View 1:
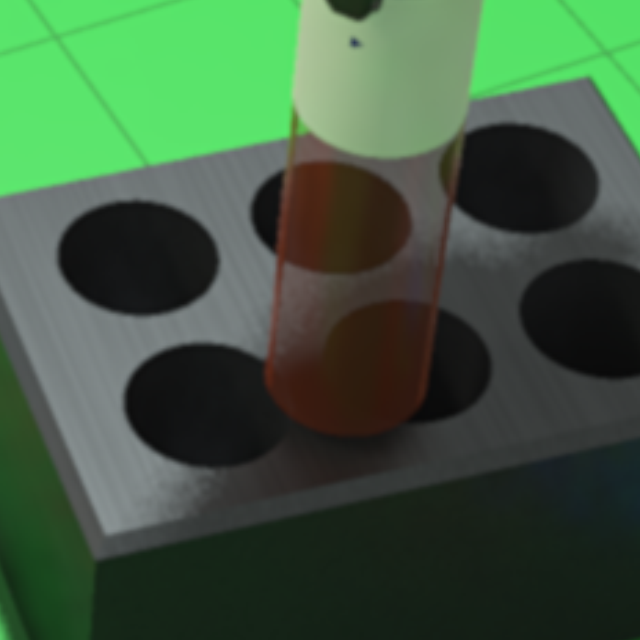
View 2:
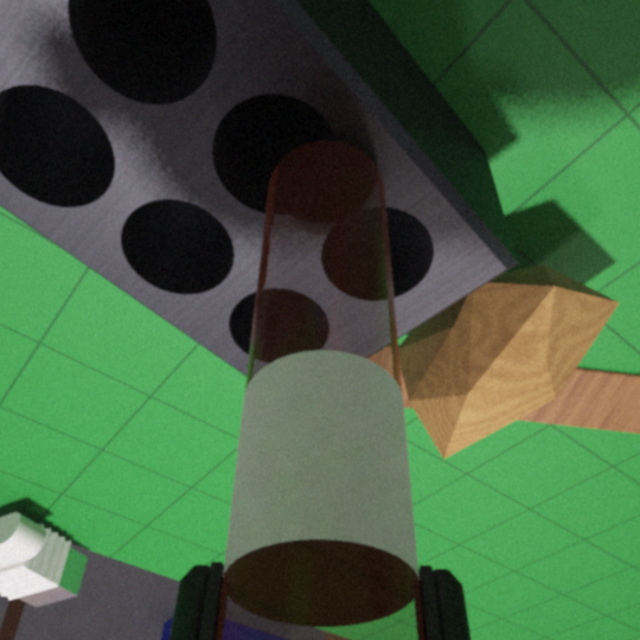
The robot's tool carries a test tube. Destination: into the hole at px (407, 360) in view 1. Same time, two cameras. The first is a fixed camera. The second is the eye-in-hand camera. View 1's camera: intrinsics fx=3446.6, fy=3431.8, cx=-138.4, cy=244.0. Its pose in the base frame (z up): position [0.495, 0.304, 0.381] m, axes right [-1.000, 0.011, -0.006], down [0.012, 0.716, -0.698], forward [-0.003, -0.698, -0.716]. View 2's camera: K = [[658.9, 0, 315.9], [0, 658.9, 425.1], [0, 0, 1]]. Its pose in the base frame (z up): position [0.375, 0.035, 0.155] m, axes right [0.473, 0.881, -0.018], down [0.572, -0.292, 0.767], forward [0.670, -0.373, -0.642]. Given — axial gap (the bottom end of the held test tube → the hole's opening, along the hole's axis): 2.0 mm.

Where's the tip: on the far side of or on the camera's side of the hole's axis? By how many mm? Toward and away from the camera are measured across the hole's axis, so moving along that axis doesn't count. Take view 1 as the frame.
7.1 mm to the camera's side

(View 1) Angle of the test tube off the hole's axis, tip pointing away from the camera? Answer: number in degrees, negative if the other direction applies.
-0.1

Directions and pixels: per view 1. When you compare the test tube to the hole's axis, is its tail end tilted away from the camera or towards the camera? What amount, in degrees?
0.1° away

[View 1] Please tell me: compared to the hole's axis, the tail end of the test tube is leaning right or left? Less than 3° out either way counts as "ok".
ok

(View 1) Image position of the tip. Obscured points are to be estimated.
[344, 381]

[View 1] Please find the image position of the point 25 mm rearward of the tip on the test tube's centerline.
[361, 247]

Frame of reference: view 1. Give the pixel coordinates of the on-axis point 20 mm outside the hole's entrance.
[424, 255]

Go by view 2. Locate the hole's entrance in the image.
[275, 158]

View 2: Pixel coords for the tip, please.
[326, 193]

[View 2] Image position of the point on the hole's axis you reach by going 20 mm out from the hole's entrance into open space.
[268, 224]

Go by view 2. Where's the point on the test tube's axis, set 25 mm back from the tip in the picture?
[325, 282]

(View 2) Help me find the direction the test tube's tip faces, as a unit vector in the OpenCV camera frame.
[0.02, -0.77, 0.63]

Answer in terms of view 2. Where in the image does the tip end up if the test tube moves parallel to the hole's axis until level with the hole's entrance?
[326, 187]

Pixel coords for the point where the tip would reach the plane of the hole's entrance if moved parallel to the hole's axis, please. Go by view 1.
[343, 391]

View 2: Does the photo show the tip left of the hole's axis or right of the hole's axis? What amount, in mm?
9.3 mm right

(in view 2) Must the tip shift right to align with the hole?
No
